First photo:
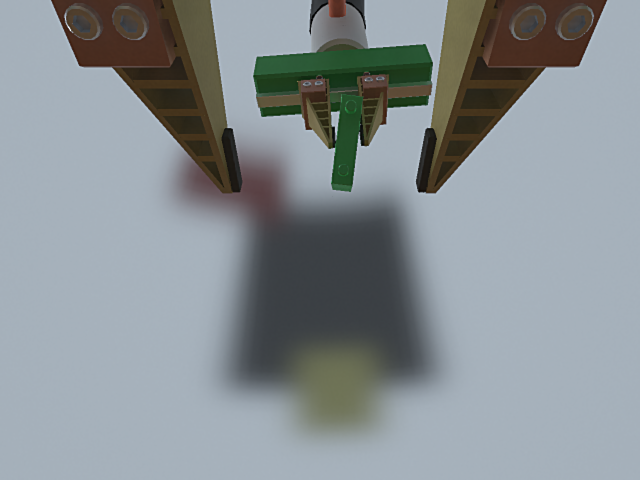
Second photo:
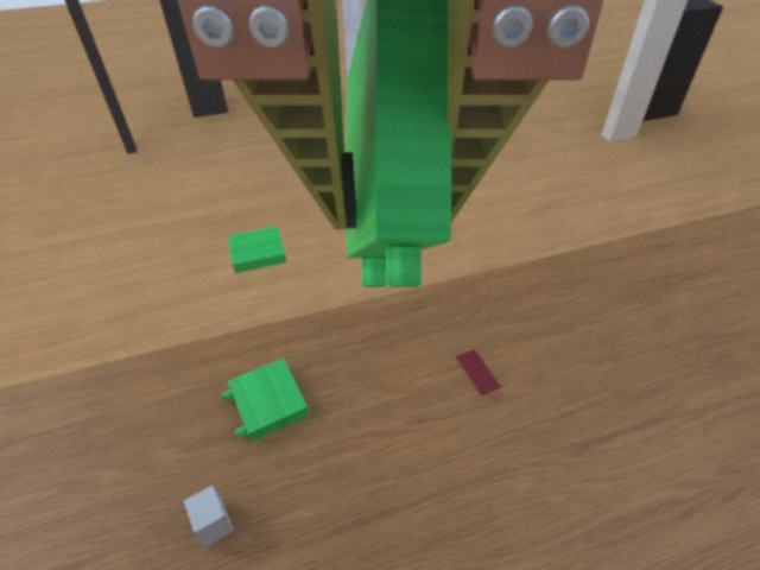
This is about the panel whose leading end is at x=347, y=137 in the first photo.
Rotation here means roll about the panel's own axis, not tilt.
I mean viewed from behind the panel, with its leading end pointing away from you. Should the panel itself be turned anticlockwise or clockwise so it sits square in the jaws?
Clockwise

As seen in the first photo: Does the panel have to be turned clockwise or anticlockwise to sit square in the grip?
Anticlockwise

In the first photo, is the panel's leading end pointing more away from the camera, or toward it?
Toward

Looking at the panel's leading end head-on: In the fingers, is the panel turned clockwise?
Yes
